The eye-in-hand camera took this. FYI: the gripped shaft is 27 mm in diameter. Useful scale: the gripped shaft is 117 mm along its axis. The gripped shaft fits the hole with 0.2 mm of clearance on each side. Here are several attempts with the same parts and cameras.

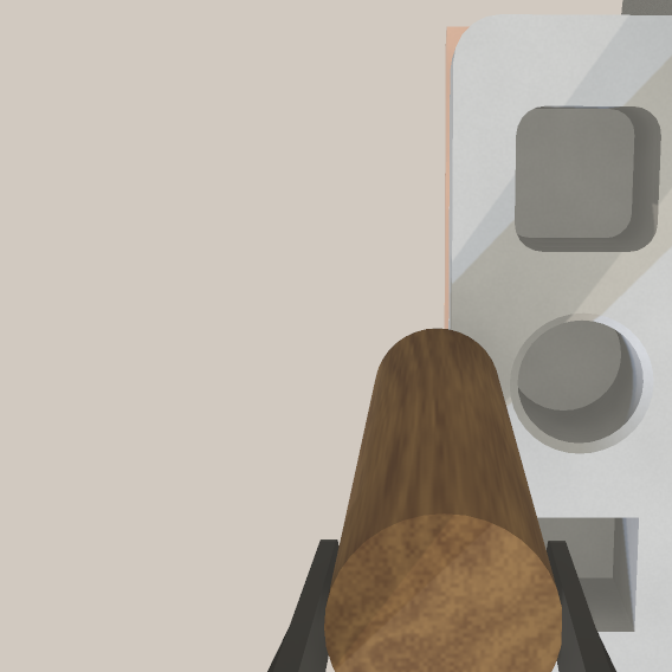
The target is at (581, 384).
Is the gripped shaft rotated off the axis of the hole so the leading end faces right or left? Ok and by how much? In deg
0°

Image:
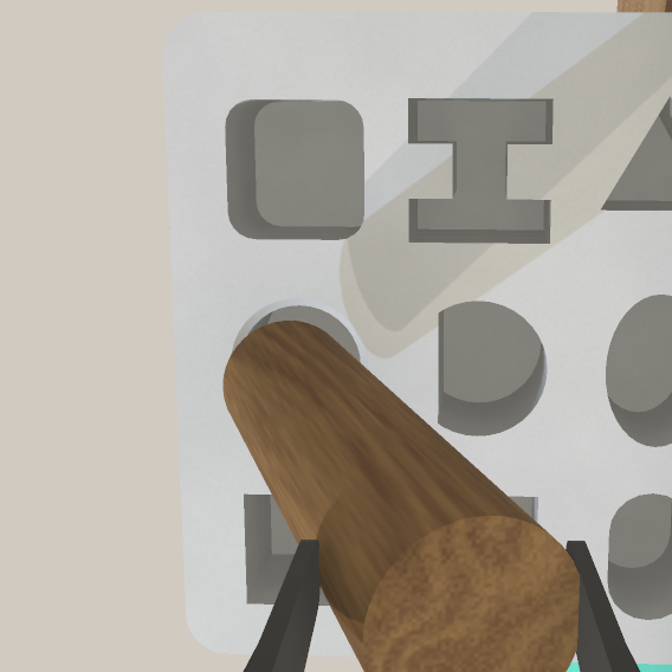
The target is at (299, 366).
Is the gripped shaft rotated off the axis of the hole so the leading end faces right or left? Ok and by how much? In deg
left, 21°

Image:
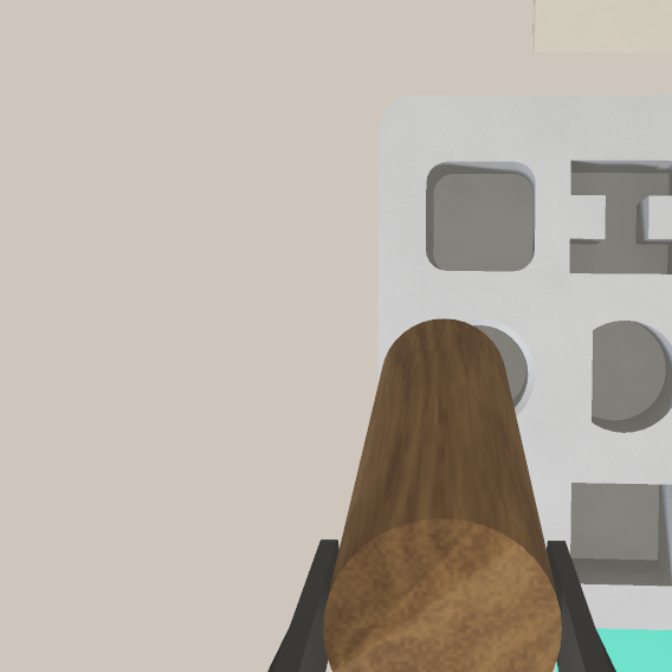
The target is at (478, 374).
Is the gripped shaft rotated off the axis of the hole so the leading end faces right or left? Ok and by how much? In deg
left, 3°

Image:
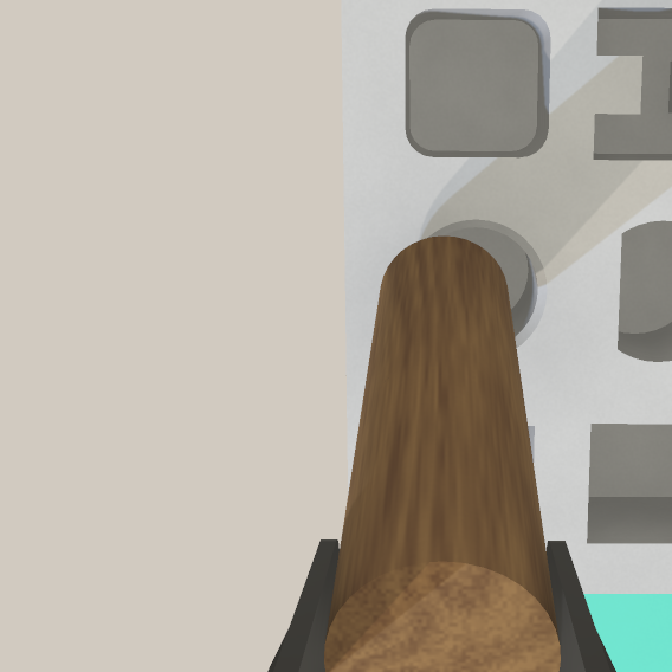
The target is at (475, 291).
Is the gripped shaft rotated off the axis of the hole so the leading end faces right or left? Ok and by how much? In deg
0°

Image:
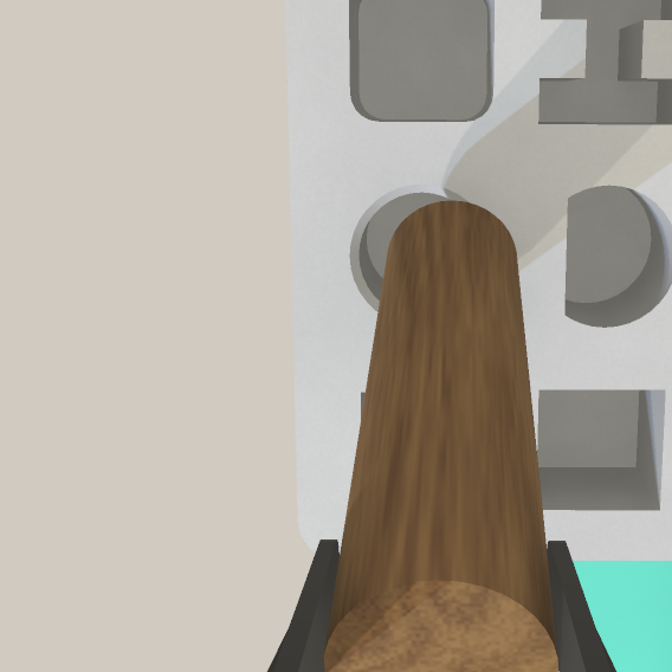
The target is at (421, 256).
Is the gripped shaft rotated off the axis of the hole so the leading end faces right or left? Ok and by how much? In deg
right, 2°

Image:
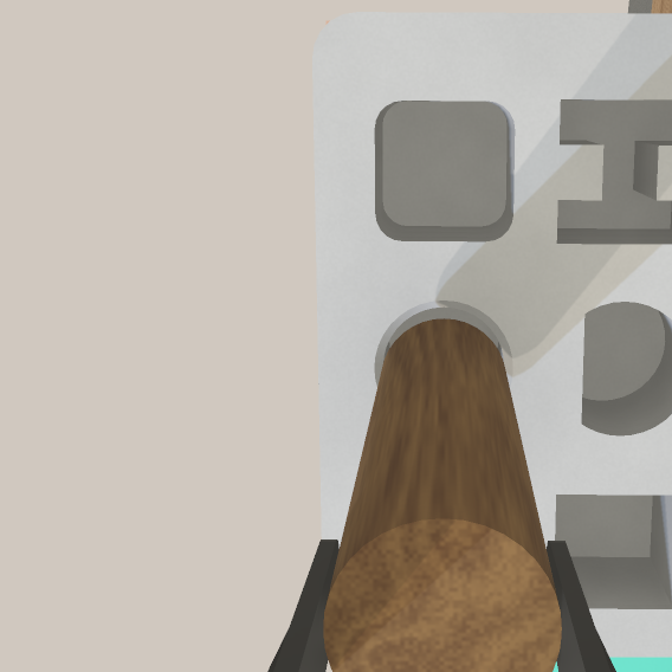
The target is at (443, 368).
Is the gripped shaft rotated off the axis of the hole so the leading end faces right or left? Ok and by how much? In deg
0°

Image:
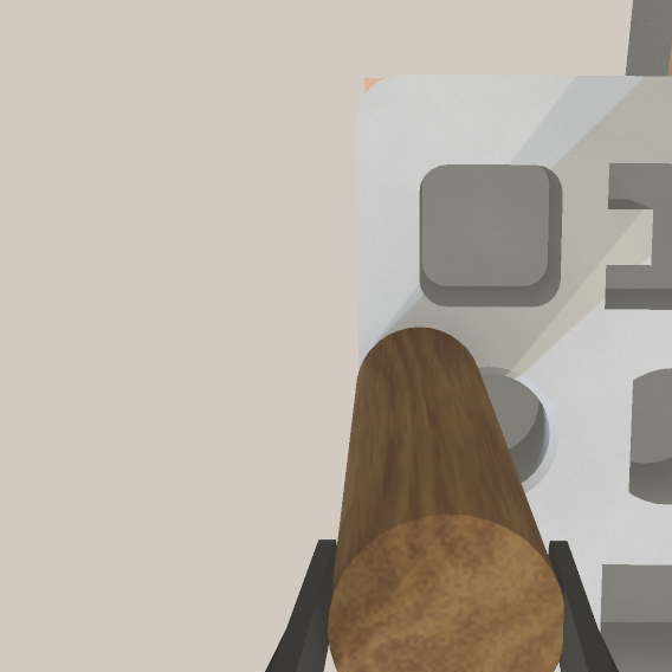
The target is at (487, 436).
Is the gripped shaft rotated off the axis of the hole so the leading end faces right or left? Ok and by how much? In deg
left, 3°
